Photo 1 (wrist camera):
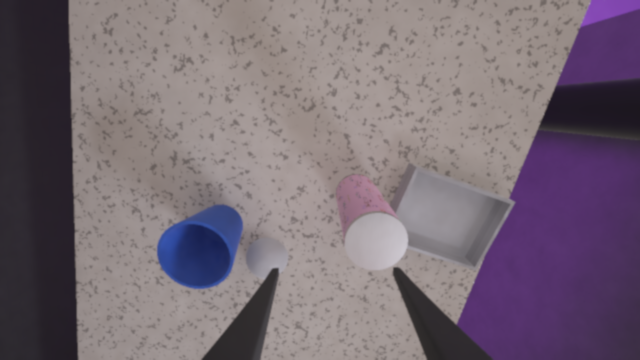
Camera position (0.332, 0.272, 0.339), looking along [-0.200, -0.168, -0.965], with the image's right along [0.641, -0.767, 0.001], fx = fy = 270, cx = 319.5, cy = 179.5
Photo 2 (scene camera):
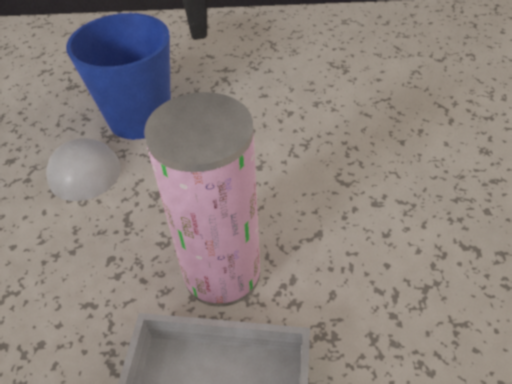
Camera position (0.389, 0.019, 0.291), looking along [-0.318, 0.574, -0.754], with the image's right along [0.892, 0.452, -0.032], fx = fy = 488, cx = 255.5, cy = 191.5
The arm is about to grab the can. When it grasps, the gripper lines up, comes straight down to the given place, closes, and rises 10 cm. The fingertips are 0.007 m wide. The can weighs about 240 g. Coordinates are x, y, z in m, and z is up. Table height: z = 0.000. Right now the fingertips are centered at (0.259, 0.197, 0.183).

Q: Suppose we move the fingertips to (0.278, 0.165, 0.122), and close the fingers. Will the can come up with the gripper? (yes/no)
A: yes

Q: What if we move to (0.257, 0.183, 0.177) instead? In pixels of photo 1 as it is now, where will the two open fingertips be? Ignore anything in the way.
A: (294, 279) and (402, 279)

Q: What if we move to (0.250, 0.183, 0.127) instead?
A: (294, 250) and (380, 249)

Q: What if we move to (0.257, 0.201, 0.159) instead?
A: (278, 251) and (379, 250)

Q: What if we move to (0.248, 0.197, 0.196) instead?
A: (264, 296) and (385, 295)

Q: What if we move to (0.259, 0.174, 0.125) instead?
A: (309, 247) and (395, 247)

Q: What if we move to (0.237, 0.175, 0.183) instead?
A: (285, 310) and (394, 310)

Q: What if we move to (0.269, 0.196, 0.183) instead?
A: (290, 261) and (404, 261)
